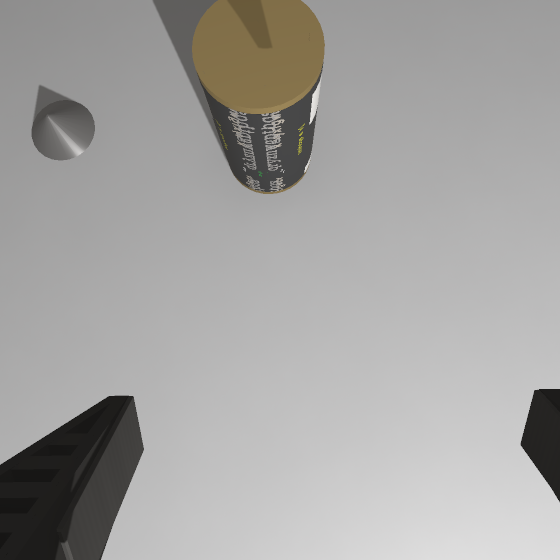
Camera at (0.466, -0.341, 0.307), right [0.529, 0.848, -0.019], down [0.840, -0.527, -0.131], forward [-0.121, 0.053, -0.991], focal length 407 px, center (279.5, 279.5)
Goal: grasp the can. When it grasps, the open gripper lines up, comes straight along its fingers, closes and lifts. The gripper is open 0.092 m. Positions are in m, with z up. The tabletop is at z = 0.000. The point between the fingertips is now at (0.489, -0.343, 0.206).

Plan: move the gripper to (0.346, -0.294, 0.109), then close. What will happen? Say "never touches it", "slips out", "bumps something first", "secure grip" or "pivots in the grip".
secure grip

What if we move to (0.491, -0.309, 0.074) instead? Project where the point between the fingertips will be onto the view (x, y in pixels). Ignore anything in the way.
(359, 341)

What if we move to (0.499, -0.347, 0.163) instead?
(323, 427)

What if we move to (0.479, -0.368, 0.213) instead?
(215, 452)

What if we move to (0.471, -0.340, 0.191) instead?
(300, 350)

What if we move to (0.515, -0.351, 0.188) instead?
(352, 509)

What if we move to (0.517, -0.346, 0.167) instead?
(358, 476)

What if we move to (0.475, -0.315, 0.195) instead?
(385, 310)

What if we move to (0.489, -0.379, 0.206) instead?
(201, 504)
